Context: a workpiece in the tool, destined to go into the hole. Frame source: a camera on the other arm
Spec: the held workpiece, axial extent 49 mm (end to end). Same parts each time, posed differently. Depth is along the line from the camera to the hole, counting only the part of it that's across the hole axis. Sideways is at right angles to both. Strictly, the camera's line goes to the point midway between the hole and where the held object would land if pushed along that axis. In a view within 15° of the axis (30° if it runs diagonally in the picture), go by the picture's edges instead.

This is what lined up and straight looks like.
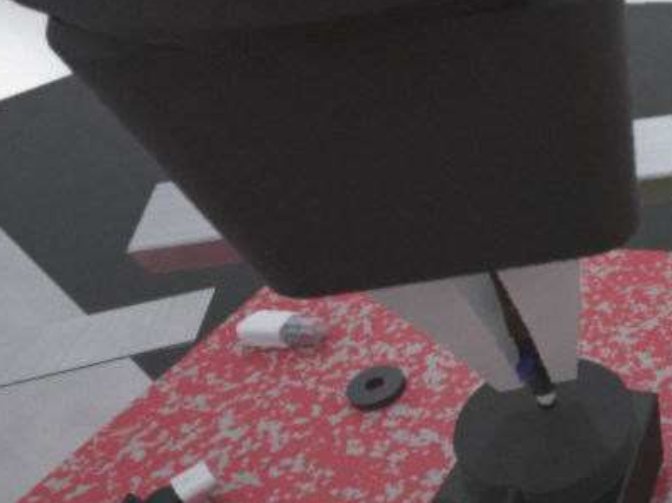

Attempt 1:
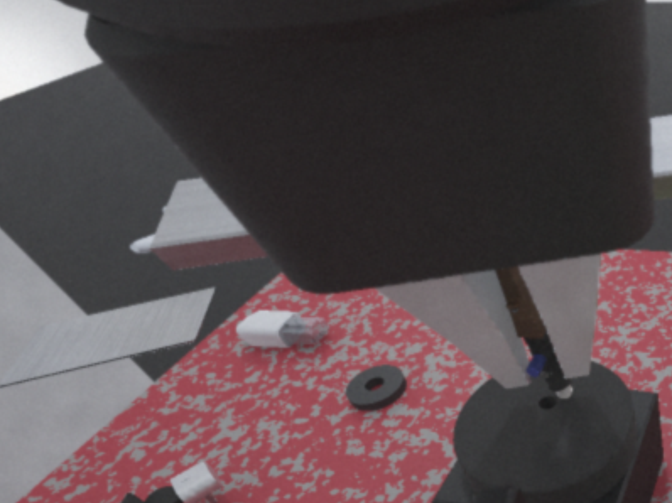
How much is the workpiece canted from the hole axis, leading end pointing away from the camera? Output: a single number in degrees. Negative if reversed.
0
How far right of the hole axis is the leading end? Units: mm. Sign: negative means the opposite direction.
6
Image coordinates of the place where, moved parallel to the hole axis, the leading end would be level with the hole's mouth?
x=566, y=395

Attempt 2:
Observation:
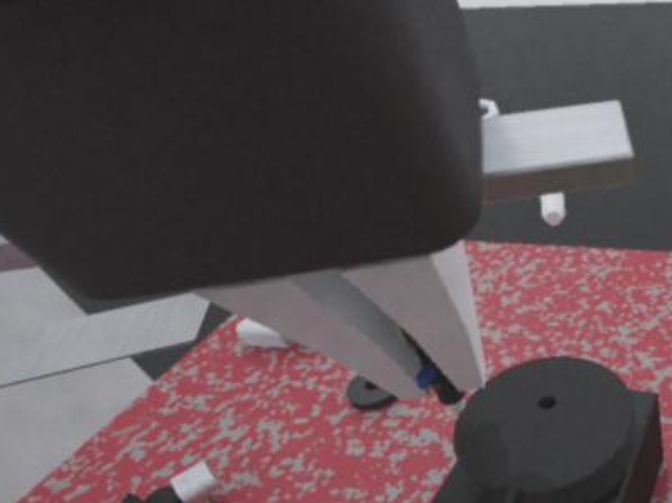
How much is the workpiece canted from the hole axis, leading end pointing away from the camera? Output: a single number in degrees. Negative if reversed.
3
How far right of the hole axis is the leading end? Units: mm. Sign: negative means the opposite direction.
-24
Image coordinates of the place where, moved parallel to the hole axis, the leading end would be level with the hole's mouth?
x=463, y=419
